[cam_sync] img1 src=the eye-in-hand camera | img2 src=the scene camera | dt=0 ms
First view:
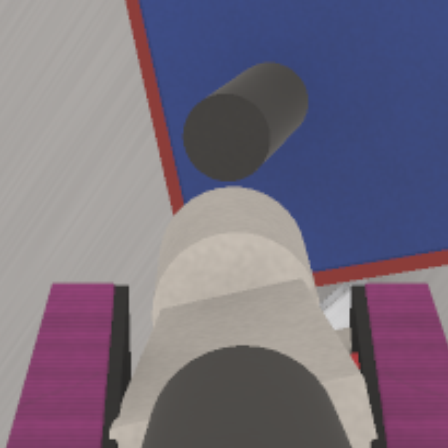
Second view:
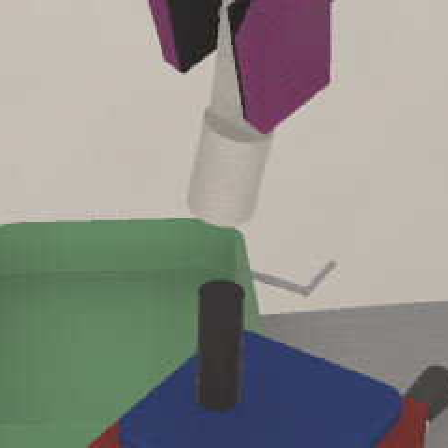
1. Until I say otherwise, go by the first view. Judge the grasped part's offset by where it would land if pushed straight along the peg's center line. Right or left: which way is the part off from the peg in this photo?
It's off to the right.
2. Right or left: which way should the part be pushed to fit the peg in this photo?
It should be pushed to the left.
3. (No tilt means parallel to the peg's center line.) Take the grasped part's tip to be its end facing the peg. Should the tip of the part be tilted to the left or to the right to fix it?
The tip should be tilted to the right.
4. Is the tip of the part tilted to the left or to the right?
The tip is tilted to the left.
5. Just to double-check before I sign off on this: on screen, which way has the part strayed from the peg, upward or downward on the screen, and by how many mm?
Downward, 7 mm
